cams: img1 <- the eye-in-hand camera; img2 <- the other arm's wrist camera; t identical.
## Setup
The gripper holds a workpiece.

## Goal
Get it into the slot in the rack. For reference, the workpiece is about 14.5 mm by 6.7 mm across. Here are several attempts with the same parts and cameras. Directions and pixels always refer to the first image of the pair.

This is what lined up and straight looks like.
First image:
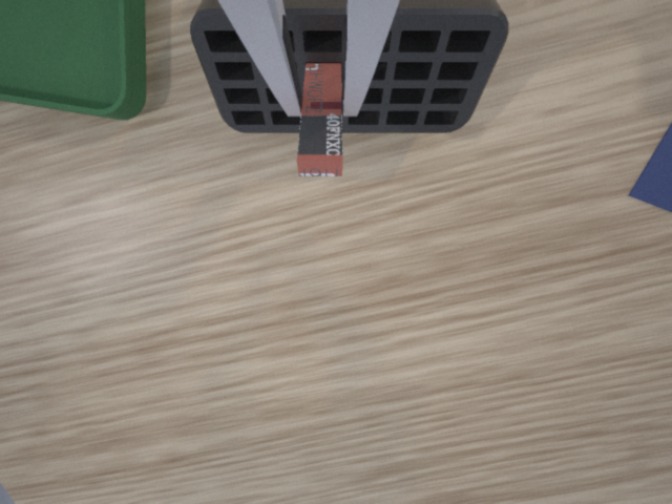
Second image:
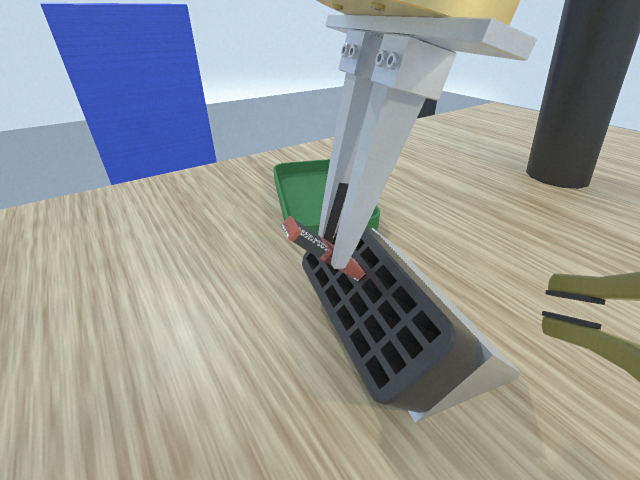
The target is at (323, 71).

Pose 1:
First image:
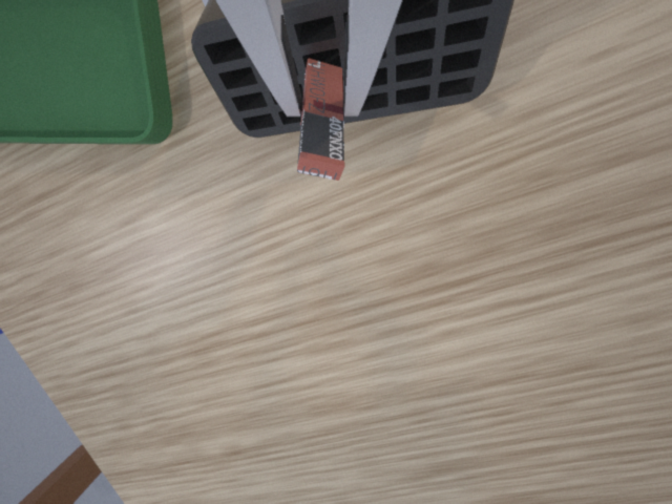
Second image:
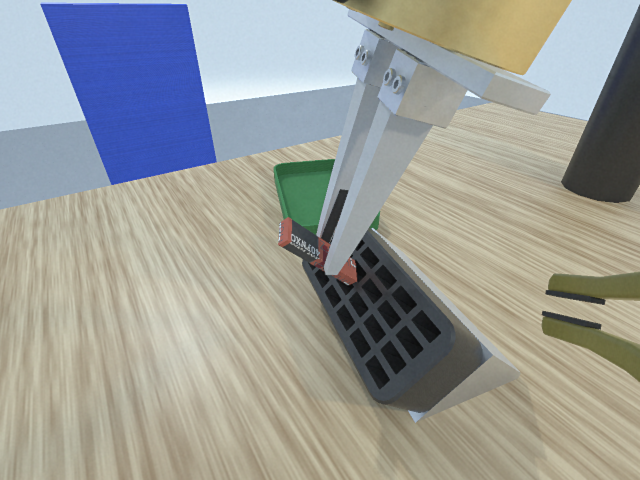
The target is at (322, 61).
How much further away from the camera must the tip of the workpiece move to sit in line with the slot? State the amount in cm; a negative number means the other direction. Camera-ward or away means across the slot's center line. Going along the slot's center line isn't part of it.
-0.3
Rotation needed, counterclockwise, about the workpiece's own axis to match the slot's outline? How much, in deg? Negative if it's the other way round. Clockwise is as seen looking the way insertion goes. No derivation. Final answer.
27
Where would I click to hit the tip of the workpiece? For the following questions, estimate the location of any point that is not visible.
(323, 71)
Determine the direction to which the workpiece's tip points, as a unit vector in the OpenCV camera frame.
[0.00, -0.87, 0.49]

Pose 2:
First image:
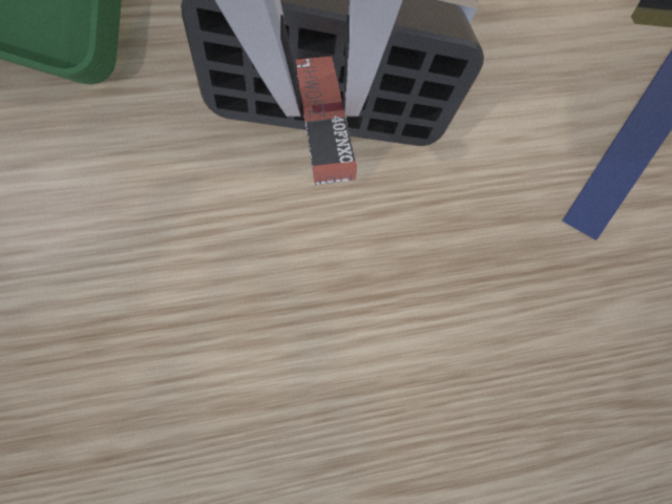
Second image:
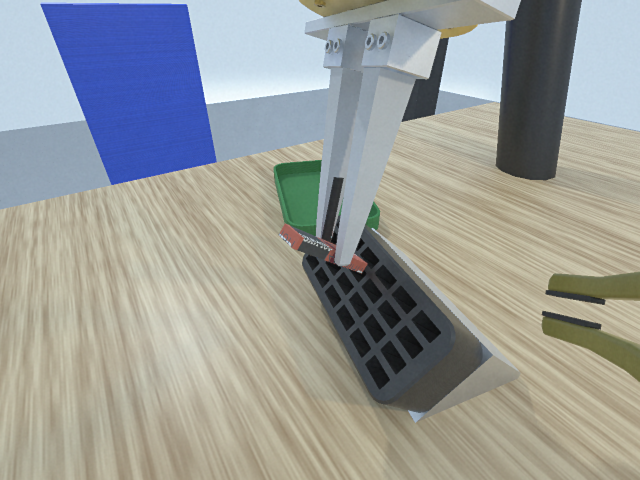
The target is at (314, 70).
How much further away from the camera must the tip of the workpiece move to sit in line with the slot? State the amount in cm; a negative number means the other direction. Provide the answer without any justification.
0.4
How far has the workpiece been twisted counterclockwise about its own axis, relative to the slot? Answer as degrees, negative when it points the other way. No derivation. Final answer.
10
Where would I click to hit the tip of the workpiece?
(314, 66)
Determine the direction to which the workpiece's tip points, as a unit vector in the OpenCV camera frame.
[-0.15, -0.91, 0.39]

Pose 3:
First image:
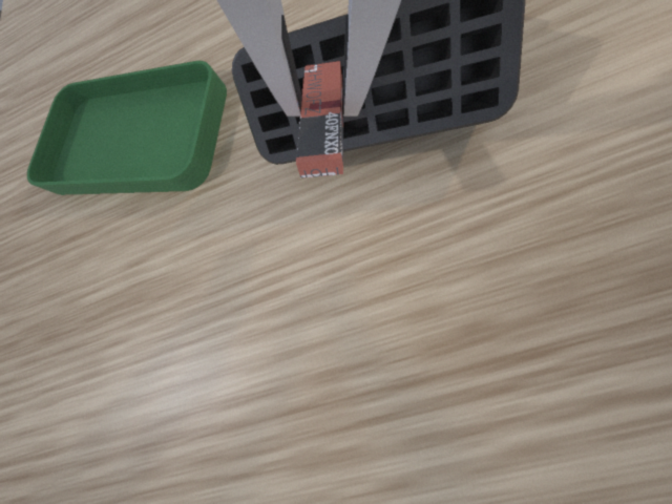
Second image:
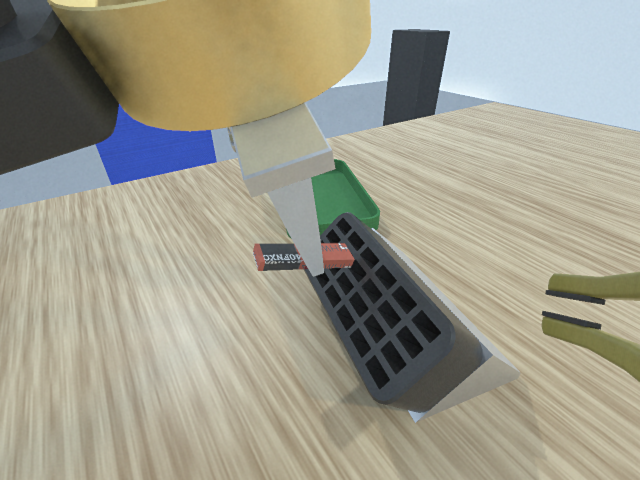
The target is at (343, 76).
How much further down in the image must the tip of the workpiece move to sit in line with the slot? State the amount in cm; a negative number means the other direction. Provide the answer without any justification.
0.1
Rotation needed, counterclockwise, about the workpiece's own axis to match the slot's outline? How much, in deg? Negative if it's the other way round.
7
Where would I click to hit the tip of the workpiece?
(323, 72)
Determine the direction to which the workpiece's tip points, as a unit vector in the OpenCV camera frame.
[0.00, -0.87, 0.50]

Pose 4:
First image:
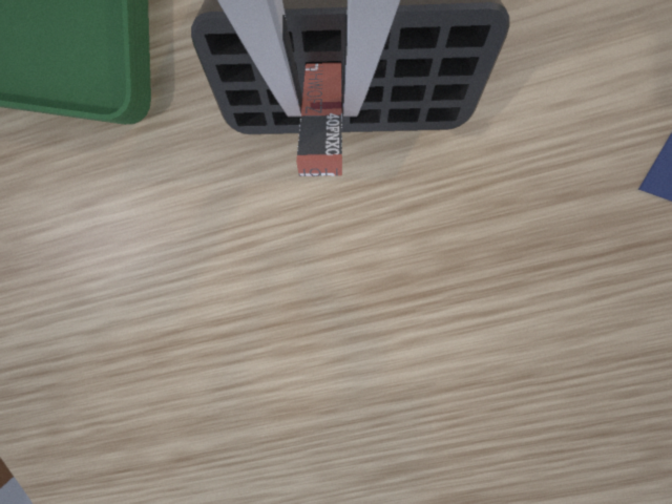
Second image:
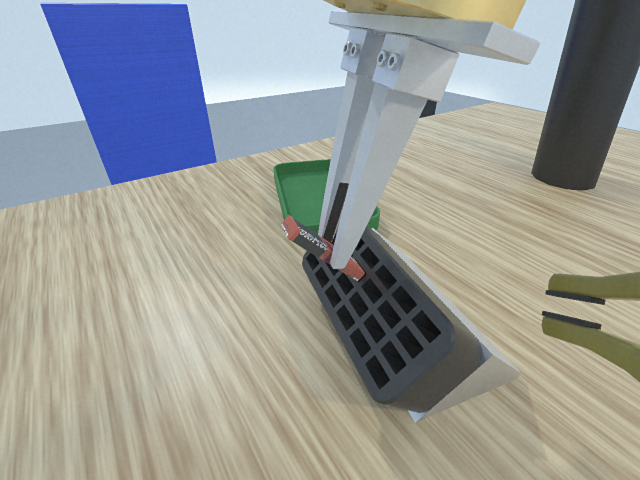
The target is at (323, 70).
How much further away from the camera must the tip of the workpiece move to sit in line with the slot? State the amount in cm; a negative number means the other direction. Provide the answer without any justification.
0.0
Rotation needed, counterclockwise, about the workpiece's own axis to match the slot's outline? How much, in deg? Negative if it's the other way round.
0
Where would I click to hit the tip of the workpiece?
(323, 72)
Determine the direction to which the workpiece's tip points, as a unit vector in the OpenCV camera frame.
[0.00, -0.87, 0.50]
